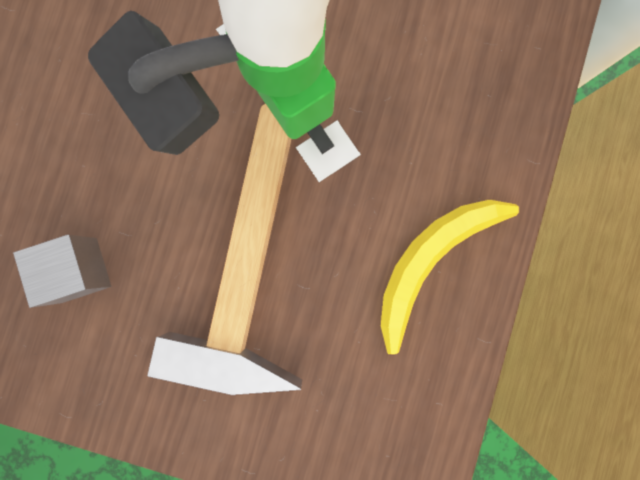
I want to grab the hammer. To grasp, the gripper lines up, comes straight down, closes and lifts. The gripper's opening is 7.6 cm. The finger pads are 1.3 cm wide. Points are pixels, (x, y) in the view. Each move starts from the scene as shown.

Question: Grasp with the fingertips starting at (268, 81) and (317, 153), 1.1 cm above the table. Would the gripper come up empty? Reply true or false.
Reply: true

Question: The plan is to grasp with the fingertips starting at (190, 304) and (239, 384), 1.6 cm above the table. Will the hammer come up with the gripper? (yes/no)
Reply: no
